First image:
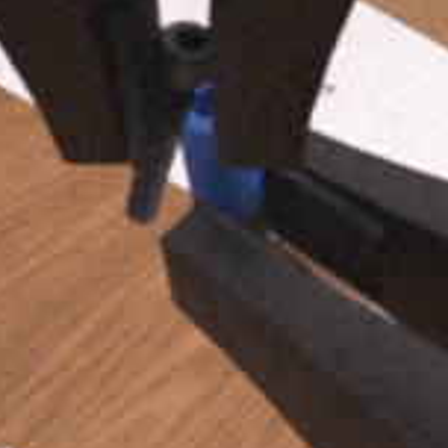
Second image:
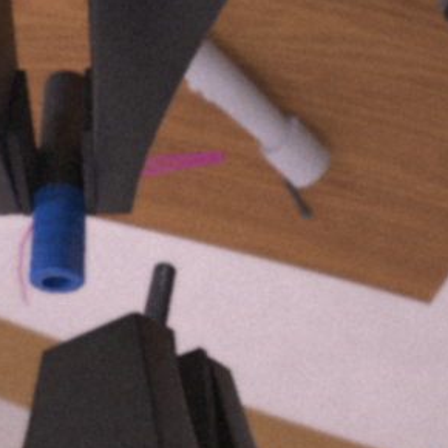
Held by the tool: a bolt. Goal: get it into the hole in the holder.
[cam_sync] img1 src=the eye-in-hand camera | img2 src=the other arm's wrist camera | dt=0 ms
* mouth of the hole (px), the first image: [211, 102]
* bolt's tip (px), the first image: [140, 211]
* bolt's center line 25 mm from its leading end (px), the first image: [185, 56]
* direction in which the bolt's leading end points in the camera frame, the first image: [-0.30, 0.52, 0.80]
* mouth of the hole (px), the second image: [57, 283]
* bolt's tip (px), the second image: [165, 269]
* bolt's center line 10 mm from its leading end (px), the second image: [155, 316]
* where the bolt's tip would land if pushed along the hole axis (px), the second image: [164, 265]
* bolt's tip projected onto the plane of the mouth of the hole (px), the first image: [142, 215]
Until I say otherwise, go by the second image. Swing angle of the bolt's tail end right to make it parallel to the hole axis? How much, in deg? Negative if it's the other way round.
12
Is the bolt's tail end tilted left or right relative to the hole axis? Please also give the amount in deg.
left, 12 deg
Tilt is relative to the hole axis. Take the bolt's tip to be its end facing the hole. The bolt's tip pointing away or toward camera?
away
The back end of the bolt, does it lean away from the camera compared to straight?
No
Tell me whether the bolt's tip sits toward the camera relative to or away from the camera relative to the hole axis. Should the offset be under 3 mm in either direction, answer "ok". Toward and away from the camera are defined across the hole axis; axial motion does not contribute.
toward
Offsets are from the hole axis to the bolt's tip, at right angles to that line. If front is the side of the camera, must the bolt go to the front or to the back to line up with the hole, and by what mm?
To the back, 6.4 mm.
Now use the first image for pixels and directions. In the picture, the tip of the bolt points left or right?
left
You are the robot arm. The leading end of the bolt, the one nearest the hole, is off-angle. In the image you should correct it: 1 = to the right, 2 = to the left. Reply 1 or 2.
1
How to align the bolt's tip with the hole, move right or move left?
right
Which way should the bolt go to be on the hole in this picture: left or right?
right
